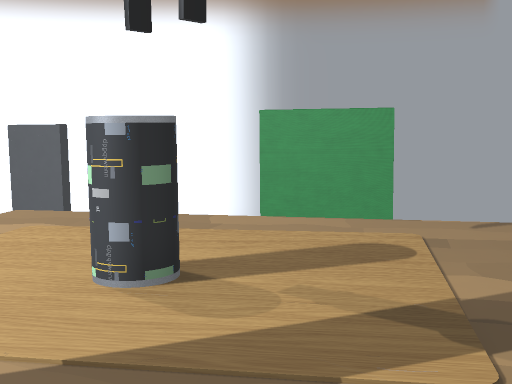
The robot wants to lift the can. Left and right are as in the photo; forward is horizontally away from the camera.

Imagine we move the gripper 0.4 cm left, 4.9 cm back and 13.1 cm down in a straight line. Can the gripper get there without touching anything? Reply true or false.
false
